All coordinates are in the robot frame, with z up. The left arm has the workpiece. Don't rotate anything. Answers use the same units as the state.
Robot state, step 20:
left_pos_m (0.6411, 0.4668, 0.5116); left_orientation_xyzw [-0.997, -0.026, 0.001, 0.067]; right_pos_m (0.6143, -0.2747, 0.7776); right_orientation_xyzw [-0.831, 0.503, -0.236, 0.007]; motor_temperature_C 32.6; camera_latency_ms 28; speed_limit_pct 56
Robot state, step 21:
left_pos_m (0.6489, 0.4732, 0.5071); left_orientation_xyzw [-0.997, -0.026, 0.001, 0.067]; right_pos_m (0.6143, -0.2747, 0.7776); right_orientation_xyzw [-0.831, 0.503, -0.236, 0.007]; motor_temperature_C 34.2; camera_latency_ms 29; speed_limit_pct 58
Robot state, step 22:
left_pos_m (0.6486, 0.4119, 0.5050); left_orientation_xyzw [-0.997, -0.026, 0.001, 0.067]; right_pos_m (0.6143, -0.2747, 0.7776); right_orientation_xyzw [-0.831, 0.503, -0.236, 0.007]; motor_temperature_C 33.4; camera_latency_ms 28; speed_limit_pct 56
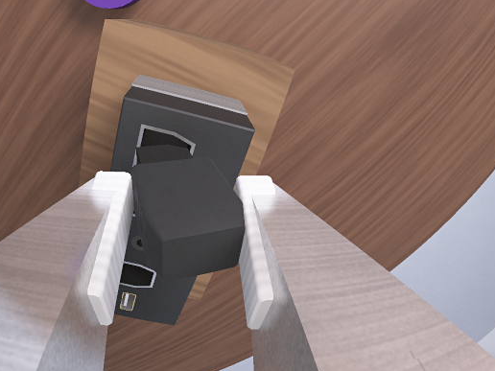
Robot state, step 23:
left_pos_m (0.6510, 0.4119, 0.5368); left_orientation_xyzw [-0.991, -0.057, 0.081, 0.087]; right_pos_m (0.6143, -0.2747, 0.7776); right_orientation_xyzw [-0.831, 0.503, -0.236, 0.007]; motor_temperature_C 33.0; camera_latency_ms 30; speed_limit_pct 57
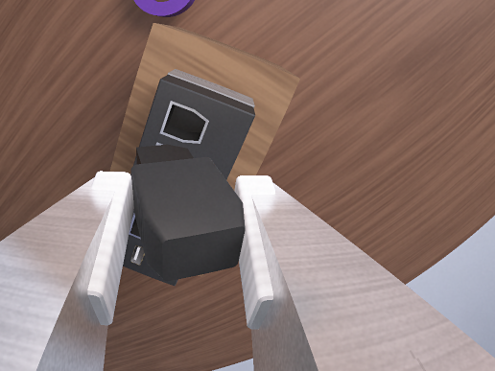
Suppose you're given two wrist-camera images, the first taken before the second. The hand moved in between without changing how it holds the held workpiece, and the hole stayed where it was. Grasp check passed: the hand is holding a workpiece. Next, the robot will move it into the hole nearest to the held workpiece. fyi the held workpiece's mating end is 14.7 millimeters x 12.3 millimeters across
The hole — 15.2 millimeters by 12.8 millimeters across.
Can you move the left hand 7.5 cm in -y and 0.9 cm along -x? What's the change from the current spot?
(-0.0090, -0.0750, 0.0000)
